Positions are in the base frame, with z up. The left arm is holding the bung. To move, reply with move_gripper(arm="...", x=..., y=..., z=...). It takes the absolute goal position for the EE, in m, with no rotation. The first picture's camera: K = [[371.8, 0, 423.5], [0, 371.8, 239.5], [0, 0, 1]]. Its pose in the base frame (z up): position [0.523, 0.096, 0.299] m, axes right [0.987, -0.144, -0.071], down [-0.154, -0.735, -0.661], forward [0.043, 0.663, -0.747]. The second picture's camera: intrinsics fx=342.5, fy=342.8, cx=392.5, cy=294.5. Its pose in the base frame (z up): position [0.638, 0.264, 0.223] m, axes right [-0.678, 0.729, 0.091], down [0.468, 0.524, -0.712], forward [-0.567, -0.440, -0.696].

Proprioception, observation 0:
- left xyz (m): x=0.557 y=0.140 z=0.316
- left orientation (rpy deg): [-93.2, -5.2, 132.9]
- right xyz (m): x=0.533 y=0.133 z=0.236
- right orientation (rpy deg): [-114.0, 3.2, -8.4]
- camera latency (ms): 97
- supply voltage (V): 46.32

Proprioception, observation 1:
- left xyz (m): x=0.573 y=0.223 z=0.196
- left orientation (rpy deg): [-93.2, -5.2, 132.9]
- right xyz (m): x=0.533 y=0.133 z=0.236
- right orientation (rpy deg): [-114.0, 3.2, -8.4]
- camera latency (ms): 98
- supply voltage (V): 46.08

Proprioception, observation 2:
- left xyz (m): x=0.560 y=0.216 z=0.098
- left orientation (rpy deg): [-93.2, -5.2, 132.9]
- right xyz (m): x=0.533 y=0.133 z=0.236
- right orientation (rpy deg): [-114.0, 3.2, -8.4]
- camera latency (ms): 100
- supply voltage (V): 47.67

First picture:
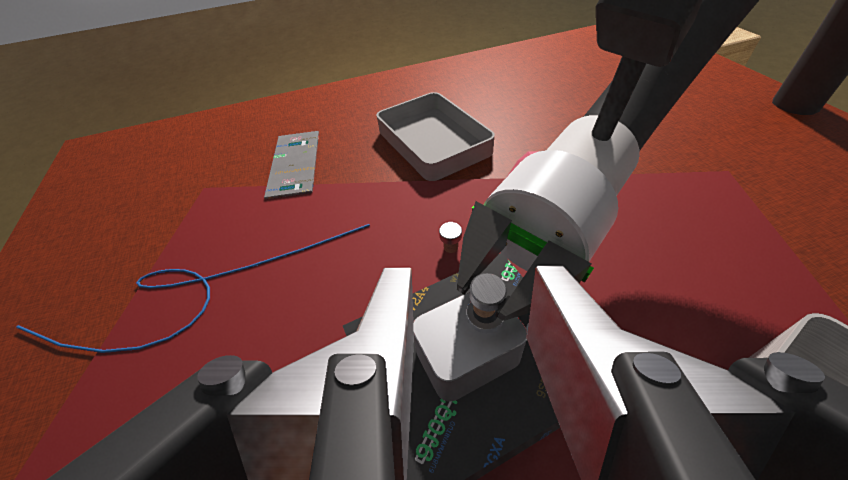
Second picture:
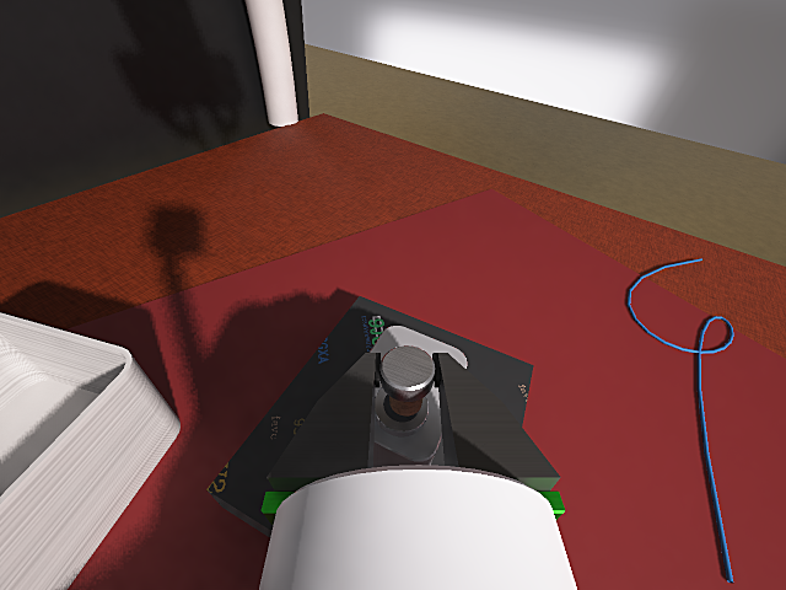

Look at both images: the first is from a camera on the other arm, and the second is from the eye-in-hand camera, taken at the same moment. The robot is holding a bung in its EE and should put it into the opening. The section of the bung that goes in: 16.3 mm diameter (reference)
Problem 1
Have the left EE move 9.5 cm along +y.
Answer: move_gripper(arm="left", x=0.560, y=0.311, z=0.098)
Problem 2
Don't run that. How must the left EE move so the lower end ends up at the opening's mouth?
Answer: move_gripper(arm="left", x=0.561, y=0.215, z=0.093)
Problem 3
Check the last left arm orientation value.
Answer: [-93.2, -5.2, 132.9]
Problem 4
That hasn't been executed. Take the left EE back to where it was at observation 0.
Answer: move_gripper(arm="left", x=0.557, y=0.140, z=0.316)
